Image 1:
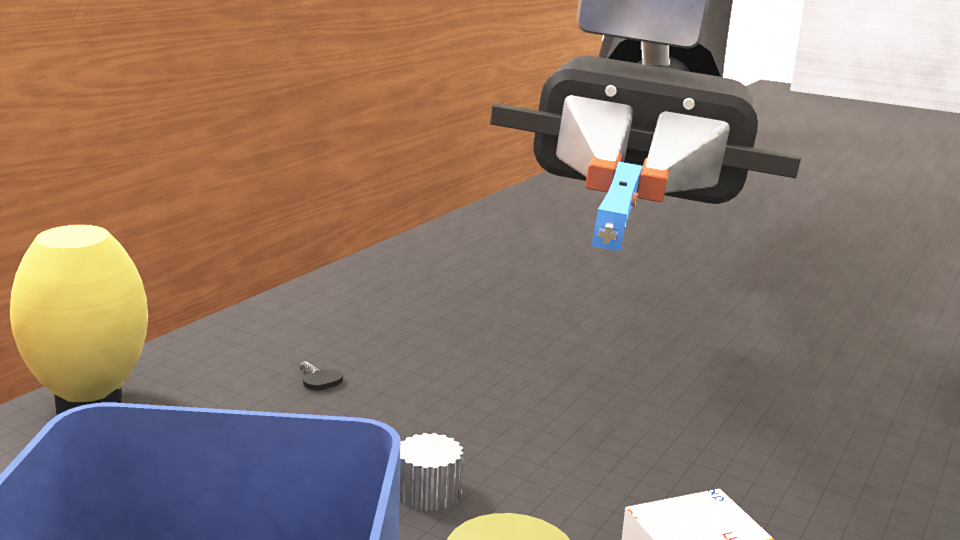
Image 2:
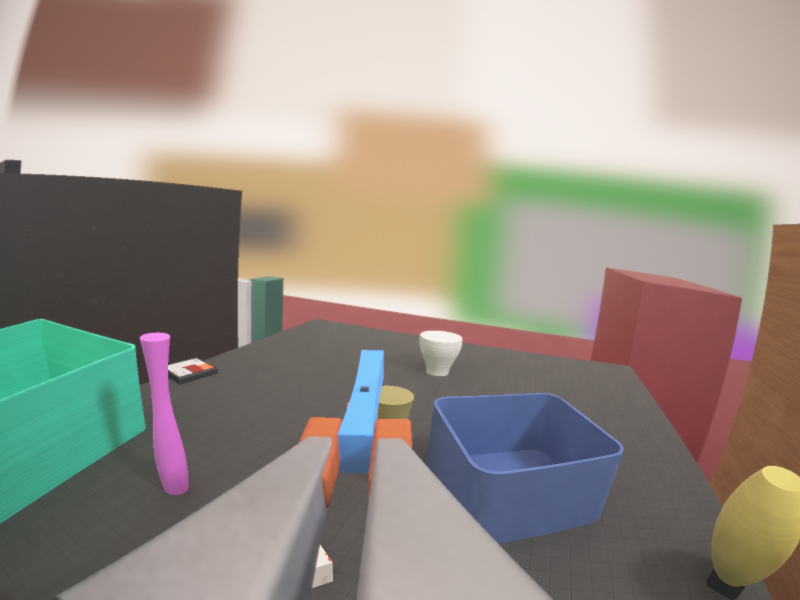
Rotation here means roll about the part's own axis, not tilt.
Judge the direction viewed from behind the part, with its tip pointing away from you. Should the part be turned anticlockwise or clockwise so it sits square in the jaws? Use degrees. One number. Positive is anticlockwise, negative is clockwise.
0
